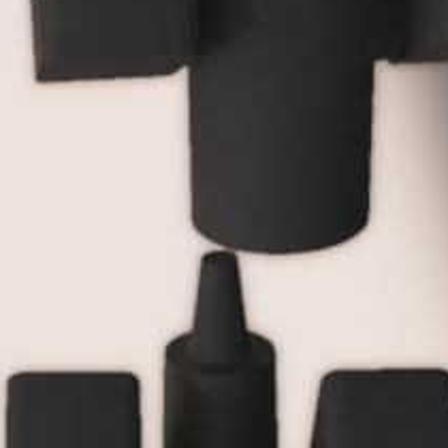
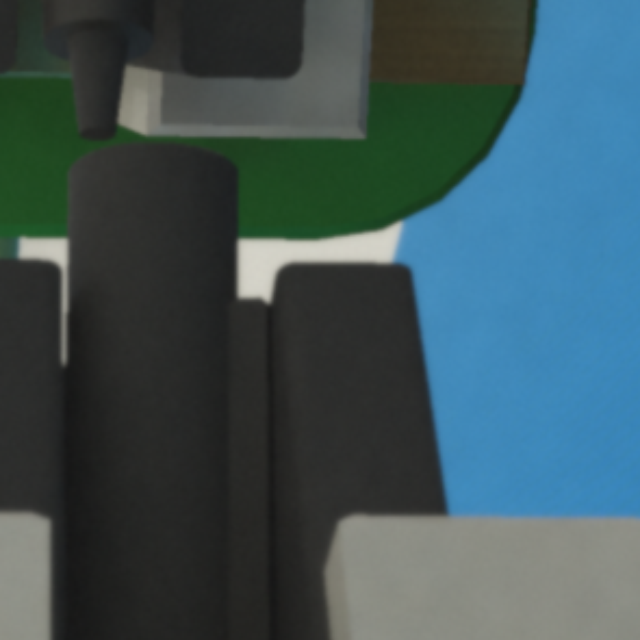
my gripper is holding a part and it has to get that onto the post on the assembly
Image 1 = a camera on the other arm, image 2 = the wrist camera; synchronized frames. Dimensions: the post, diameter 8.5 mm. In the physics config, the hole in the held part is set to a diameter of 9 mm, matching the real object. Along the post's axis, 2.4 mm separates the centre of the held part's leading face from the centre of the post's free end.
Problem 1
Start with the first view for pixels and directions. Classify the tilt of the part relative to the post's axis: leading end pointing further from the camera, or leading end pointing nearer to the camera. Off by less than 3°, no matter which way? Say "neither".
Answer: neither
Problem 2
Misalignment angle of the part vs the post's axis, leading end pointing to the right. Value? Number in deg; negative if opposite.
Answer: +0.6
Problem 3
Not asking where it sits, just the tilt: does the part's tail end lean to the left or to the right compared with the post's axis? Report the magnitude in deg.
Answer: 0.6° left
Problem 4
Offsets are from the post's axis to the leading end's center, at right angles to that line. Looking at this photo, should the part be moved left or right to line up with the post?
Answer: It should be moved left.
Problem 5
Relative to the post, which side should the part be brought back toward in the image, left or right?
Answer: Left
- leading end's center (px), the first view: x=279, y=221
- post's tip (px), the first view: x=219, y=257
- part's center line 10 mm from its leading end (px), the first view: x=280, y=68
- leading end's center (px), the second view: x=153, y=170
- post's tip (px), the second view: x=97, y=134
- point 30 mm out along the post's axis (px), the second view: x=94, y=574
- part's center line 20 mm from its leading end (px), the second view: x=150, y=459
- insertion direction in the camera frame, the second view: [0.01, -0.97, 0.24]
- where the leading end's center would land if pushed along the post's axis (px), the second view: x=153, y=137
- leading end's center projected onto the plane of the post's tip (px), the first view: x=279, y=255
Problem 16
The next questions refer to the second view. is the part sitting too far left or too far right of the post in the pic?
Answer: too far right
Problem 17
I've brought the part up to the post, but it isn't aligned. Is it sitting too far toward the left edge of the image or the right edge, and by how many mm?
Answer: The right edge, 3.8 mm
